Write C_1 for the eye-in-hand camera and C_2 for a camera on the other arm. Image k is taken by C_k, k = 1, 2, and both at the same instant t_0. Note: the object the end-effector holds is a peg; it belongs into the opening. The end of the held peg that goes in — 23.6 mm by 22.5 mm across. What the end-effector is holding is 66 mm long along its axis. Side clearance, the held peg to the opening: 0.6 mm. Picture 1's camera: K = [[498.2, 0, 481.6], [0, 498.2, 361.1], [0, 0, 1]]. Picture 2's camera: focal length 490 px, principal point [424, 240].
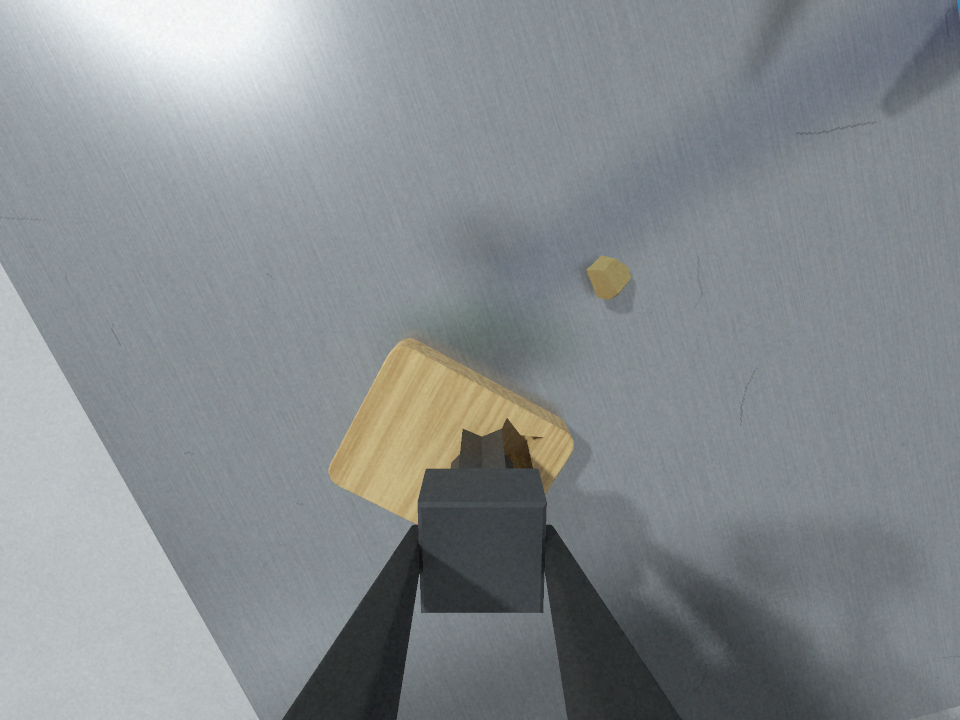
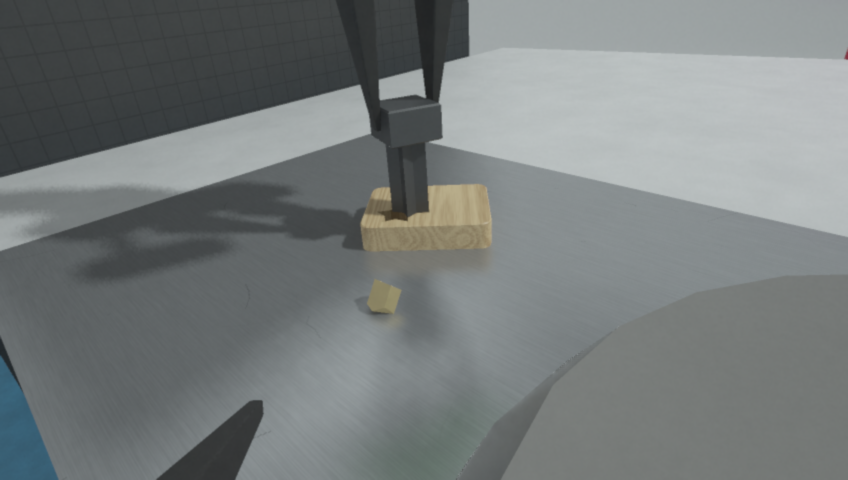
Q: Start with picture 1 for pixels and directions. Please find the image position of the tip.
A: [482, 453]
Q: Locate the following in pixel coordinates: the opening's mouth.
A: [510, 451]
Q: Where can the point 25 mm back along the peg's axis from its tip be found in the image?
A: [482, 484]
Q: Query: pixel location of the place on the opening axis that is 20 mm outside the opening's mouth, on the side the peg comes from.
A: [514, 475]
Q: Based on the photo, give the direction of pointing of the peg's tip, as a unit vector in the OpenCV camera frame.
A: [0.00, -0.23, 0.97]
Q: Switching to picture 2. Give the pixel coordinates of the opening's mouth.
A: [396, 214]
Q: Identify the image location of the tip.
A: [411, 209]
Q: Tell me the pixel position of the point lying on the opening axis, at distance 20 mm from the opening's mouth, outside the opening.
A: [393, 183]
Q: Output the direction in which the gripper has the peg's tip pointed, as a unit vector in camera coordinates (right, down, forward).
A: [0.06, 0.88, 0.47]
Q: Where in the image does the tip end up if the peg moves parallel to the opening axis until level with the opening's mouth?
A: [411, 209]
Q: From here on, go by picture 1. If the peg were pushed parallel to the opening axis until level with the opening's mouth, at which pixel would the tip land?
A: [482, 453]
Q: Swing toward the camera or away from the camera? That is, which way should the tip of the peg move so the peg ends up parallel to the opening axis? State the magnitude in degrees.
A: 0.0°
